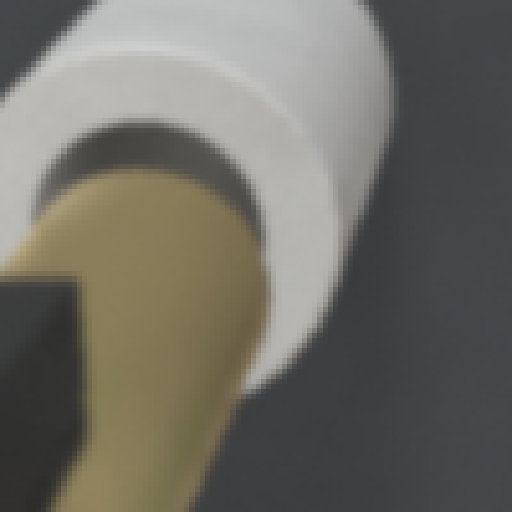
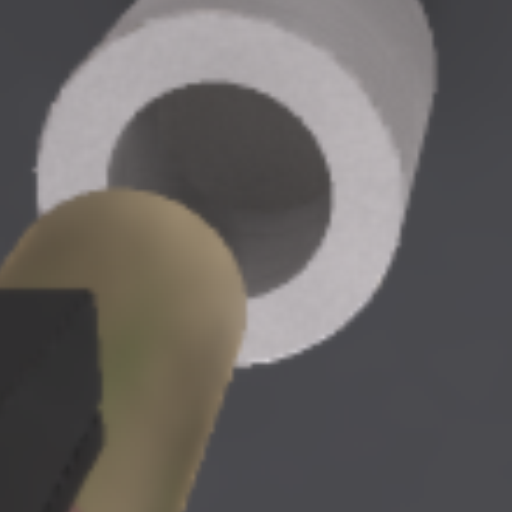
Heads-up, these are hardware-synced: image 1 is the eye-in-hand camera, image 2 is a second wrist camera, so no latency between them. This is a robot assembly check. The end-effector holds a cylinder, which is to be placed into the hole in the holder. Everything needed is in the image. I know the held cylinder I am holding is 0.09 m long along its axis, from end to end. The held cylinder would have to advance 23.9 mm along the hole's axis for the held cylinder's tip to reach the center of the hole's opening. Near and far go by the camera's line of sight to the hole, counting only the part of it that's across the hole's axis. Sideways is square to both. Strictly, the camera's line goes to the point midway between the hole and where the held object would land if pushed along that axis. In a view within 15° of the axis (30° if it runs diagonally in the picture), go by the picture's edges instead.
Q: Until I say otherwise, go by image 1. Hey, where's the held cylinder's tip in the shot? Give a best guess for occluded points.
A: (151, 285)
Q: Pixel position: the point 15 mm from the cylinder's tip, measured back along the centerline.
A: (113, 345)
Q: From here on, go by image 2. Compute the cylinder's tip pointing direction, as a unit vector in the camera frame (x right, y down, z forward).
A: [-0.02, -0.36, 0.93]
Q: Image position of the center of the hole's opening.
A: (219, 193)
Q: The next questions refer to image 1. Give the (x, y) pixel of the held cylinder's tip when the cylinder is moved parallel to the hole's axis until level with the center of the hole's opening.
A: (197, 205)
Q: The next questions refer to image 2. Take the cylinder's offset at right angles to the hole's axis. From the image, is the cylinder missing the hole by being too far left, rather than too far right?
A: Yes
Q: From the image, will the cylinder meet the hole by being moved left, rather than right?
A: No
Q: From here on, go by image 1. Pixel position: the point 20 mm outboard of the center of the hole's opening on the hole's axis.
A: (106, 303)
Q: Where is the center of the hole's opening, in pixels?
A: (148, 234)
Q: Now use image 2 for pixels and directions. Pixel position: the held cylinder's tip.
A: (129, 298)
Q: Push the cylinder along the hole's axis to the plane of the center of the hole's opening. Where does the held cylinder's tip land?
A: (172, 222)
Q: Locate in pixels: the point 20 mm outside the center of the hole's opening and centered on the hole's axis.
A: (187, 254)
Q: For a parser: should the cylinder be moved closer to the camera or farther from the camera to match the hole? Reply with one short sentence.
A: It should be moved closer to the camera.
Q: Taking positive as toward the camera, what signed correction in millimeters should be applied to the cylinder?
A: +4.6 mm
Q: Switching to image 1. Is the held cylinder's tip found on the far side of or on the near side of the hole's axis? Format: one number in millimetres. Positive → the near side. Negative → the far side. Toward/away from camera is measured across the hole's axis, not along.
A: 4.7
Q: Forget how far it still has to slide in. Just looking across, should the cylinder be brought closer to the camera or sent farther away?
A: farther away
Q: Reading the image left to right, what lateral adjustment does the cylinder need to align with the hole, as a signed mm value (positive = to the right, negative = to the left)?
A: -2.3 mm
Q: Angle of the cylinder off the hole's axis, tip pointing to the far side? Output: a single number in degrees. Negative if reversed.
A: 0
